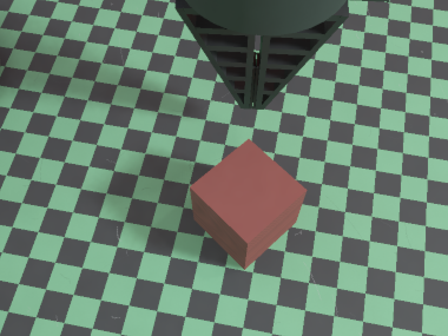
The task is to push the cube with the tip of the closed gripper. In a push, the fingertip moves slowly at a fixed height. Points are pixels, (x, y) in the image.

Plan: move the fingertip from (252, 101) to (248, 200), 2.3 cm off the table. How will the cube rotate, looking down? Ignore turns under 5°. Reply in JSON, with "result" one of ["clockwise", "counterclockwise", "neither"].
{"result": "neither"}

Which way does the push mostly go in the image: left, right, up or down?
down
